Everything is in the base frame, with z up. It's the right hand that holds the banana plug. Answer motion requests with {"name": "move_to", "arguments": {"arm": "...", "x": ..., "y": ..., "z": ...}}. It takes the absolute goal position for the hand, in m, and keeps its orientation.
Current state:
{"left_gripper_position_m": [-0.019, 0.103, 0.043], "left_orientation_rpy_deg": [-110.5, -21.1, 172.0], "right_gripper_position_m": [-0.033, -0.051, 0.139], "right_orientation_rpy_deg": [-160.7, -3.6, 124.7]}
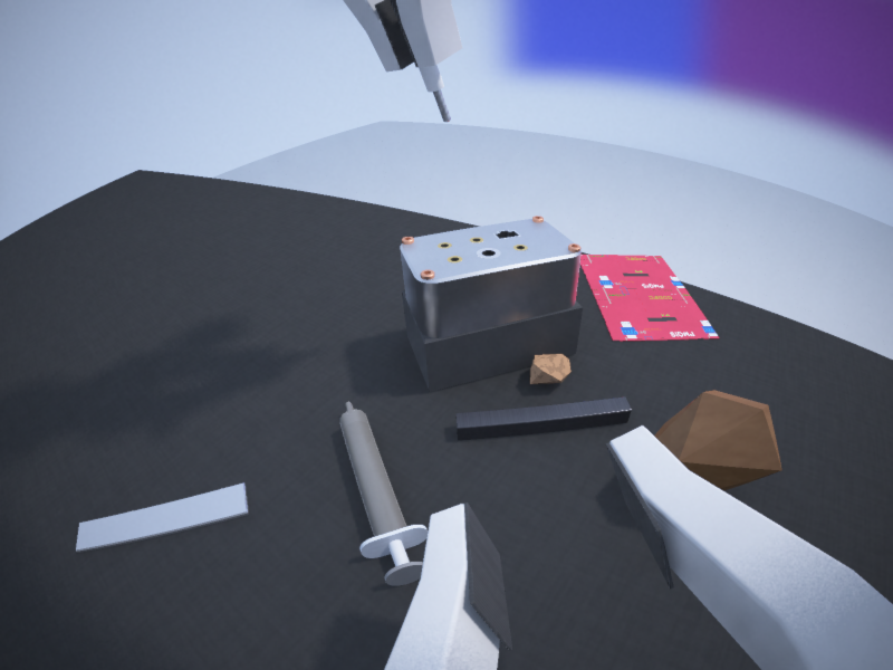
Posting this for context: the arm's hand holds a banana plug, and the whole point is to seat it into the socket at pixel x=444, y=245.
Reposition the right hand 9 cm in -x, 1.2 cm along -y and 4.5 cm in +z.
{"name": "move_to", "arguments": {"arm": "right", "x": -0.123, "y": -0.063, "z": 0.184}}

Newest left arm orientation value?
[-110.5, -21.1, 172.0]
